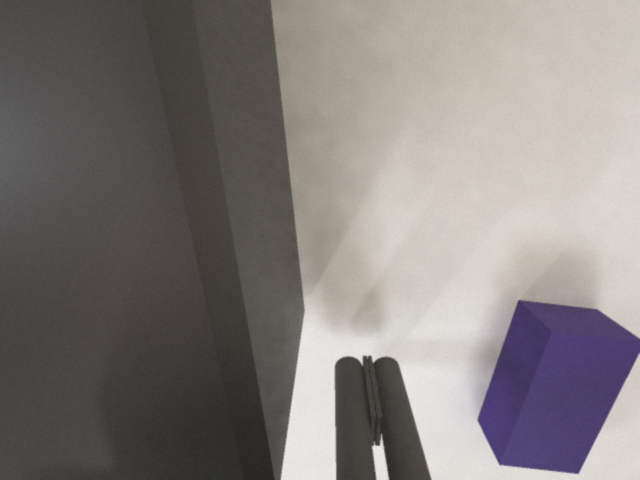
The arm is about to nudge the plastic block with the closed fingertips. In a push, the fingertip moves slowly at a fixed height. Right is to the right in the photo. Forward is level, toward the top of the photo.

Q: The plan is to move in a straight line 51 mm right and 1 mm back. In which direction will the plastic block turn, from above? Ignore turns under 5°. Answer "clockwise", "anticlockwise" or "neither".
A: clockwise
